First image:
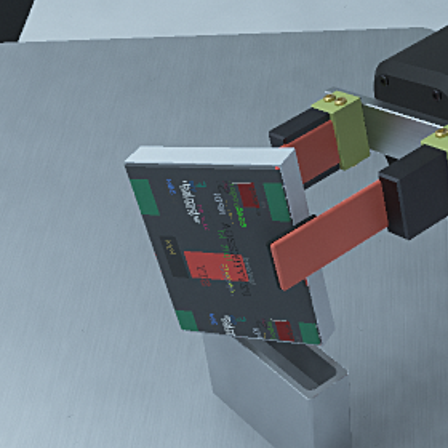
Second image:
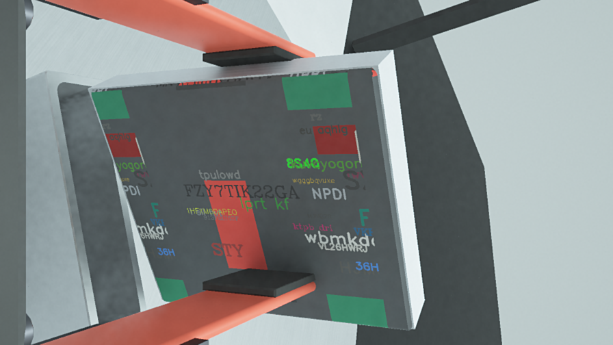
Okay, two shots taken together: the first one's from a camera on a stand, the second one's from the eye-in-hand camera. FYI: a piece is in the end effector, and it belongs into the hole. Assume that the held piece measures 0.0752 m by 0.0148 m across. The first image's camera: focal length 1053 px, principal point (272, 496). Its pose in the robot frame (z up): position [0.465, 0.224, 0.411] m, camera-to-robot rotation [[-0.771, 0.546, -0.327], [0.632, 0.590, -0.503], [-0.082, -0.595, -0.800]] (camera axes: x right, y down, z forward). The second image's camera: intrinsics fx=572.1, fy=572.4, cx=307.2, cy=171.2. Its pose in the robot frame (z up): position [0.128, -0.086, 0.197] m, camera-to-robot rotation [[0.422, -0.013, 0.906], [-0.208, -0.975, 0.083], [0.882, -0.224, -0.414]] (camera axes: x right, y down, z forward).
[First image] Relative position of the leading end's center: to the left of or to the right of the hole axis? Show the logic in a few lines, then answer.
Leading end at (256, 329), hole at (270, 337)
Gap along the axis ≈ 10.4 mm
Pushed straight in, it lands at (258, 345)
Its miss has a component of 12.8 px to the left
Scale that way ≈ 2.14 px/mm
Offset = 12.8 / 2.14 = 6.0 mm
Answer: left
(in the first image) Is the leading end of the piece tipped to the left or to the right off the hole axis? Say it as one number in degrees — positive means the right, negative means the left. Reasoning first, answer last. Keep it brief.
Leading end at (256, 329)
50 mm back along its center line: (228, 234)
If it were straight, that would be at (244, 243)
The difference has a component of 15.4 px to the left
At about 2.37 px/mm, that's 15.4 / 2.37 = 6.5 mm
Its back end leans asin(6.5 / 50) = 7° that way, so its leading end points to the right
Answer: 7
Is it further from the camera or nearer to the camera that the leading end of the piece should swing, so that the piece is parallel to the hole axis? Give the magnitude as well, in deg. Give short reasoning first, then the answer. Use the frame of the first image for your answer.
Leading end at (256, 329)
50 mm back along its center line: (228, 234)
If it were straight, that would be at (244, 243)
The difference has a component of 14.1 px further from the camera
At about 1.54 px/mm, that's 14.1 / 1.54 = 9.2 mm
Its back end leans asin(9.2 / 50) = 11° that way, so its leading end points nearer to the camera
Answer: 11° further
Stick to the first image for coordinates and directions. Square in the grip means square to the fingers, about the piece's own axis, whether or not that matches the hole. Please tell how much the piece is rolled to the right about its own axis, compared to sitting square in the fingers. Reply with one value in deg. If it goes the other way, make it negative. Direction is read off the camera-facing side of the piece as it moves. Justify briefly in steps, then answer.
Across its leading end, its midline runs from (188, 322) to (328, 337)
Square in the fingers, that would run from (211, 303) to (305, 359)
So it's rolled about 26° to the right
Answer: 26
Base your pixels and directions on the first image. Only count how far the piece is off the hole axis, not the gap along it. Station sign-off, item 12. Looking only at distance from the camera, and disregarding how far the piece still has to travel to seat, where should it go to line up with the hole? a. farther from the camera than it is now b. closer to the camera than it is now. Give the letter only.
a
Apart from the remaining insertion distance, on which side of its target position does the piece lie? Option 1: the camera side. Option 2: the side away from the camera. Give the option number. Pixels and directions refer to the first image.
1
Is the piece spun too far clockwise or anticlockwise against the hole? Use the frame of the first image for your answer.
anticlockwise
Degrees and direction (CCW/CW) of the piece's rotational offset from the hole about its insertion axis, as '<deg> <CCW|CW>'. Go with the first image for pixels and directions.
25 CCW
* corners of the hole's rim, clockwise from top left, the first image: (204, 305), (233, 286), (340, 372), (309, 392)
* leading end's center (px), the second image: (141, 194)
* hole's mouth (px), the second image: (100, 203)
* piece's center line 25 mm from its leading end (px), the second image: (206, 196)
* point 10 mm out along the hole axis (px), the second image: (123, 197)
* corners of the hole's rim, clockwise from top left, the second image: (55, 80), (99, 87), (142, 320), (100, 335)
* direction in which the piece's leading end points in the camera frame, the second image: [-0.91, 0.00, 0.42]
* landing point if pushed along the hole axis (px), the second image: (117, 201)
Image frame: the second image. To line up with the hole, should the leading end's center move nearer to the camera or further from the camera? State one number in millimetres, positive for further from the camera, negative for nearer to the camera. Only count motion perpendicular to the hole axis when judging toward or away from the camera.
-7.4
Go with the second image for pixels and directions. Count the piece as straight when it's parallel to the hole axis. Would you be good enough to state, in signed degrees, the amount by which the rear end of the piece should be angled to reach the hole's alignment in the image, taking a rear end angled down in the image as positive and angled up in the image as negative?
-13°
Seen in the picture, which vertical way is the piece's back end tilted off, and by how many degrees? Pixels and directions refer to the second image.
Down, 13°
